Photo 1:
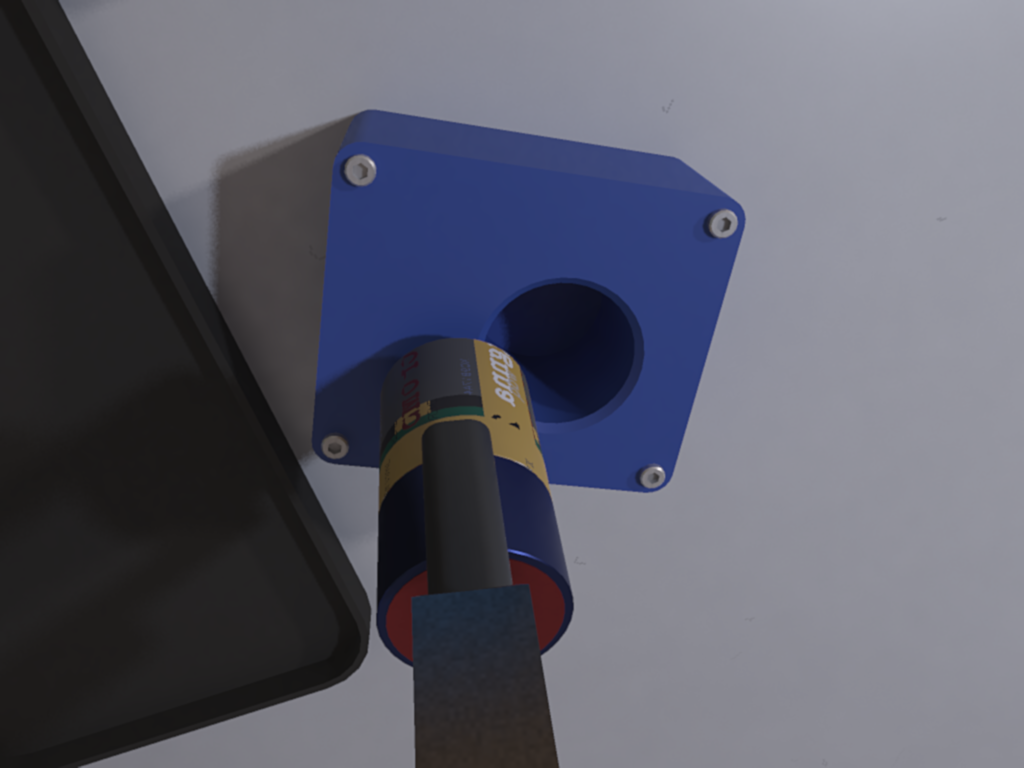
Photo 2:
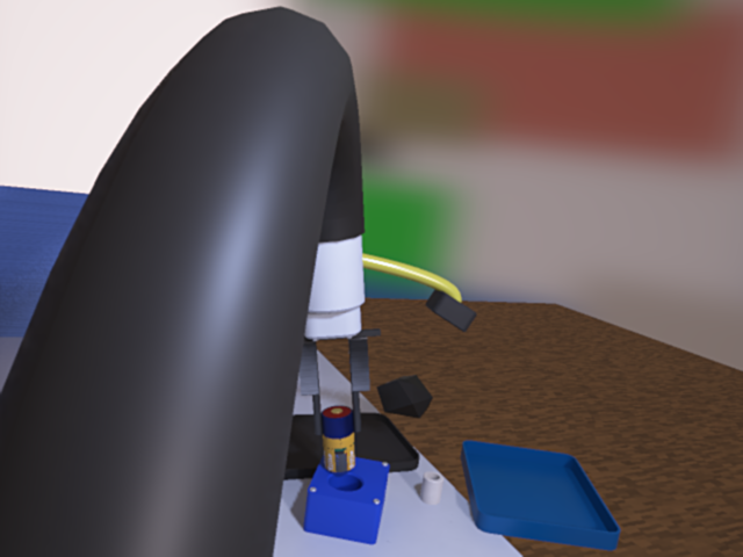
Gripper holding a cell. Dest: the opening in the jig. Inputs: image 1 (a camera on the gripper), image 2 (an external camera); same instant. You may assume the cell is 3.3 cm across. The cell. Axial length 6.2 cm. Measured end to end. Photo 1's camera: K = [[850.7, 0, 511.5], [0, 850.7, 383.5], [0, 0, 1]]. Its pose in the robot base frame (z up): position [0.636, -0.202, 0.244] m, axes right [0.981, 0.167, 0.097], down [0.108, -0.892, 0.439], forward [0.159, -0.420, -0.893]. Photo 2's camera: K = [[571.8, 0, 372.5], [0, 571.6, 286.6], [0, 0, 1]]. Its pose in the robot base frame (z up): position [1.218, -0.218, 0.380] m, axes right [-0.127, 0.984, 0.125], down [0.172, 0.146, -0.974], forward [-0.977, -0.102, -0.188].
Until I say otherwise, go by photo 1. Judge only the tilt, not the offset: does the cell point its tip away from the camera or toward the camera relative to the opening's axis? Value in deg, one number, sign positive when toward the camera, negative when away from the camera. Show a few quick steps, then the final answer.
If it were straight, the cell would be seen about 27° from end-on
It's seen about 37° from end-on
Its back end leans 37 - 27 = 10° away from the camera, so its tip points toward the camera
Answer: 10
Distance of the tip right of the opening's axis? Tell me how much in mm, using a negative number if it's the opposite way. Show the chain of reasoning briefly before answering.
Tip at (454, 398), opening at (560, 359)
Gap along the axis ≈ 5.0 mm
Pushed straight in, it lands at (454, 389)
Its miss has a component of 110.0 px left
Scale that way ≈ 4.38 px/mm
Offset = 110.0 / 4.38 = 25.1 mm
Answer: -25.1
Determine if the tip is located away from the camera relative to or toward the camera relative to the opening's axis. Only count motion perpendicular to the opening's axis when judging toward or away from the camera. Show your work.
Photo 1: tip at (454, 398), opening at (560, 359)
Photo 2: tip at (340, 464), opening at (345, 481)
Let g be the gap along the axis, d the offset away from photo 1's camera, and s the offset to the right in photo 1
s ≈ -25.1 mm
In photo 1 it looks 0.5 mm out along the axis: 0.44 g + 0.89 d + 0.13 s = 0.5
In photo 2 it looks 16.2 mm out along the axis: 0.87 g - 0.12 d - 0.48 s = 16.2
Solving: g = 5.0 mm, d = 1.7 mm
Answer: Away
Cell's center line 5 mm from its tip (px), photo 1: (456, 412)
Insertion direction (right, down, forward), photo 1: [-0.10, -0.44, 0.89]
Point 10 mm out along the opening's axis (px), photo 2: (346, 472)
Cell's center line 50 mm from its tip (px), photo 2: (337, 421)
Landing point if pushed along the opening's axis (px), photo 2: (339, 468)
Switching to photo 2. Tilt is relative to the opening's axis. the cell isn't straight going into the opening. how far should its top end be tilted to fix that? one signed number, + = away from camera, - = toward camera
+2°
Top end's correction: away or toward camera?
away
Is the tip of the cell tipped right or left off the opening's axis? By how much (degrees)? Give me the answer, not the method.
Right, 10°
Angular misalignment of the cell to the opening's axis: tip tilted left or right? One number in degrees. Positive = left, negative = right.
-10
